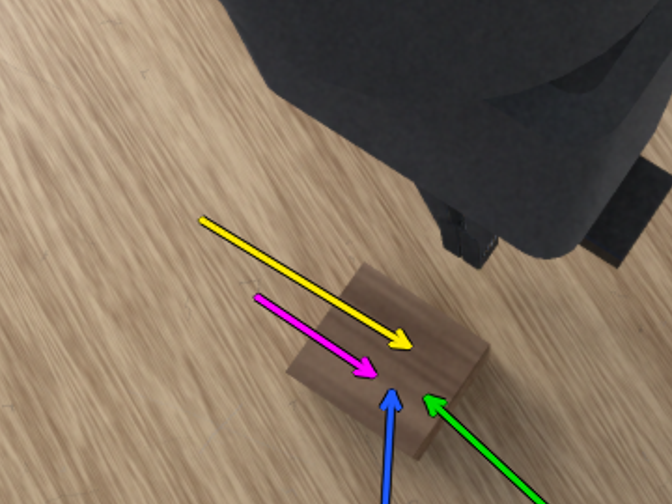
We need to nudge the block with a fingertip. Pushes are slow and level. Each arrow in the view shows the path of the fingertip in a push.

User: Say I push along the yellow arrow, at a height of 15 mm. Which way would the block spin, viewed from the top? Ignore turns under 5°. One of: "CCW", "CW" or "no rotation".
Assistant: CW
